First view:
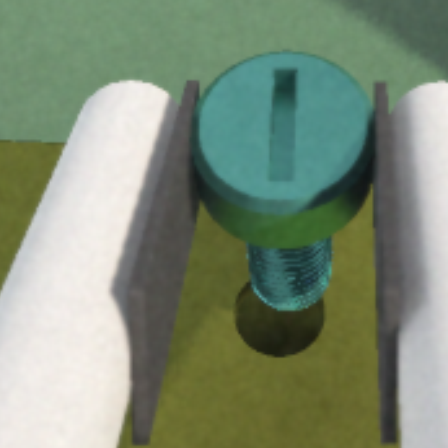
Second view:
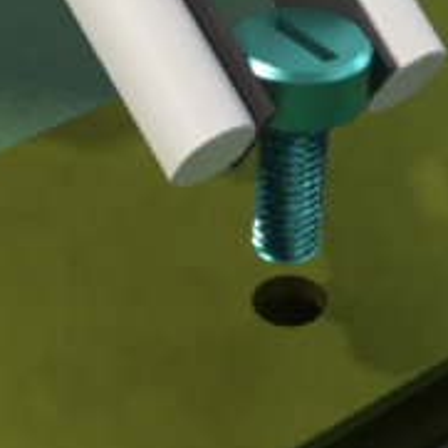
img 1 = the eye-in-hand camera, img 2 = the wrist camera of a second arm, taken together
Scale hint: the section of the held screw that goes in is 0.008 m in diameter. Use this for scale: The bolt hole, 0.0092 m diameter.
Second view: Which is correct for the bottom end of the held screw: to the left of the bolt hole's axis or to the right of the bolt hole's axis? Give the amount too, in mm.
0.7 mm left
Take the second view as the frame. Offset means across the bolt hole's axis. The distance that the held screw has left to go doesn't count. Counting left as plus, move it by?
-0.7 mm
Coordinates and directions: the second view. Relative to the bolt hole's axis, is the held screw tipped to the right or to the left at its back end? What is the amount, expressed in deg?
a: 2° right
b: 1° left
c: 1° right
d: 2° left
a
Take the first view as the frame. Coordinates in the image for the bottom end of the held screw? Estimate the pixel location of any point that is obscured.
(290, 272)
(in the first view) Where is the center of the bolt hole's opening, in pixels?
(279, 312)
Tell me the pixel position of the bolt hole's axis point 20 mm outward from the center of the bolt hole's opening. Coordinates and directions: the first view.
(292, 207)
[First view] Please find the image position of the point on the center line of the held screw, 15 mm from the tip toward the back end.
(286, 195)
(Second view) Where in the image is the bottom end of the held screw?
(285, 246)
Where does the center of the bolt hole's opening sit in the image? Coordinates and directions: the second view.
(289, 300)
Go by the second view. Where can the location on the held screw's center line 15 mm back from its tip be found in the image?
(293, 136)
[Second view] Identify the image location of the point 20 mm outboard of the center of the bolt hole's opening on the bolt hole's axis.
(293, 169)
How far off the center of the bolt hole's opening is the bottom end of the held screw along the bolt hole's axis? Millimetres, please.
8.8 mm
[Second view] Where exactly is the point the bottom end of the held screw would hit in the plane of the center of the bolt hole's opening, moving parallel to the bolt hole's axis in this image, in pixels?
(283, 300)
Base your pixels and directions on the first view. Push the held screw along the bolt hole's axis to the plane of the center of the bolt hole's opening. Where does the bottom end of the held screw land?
(285, 315)
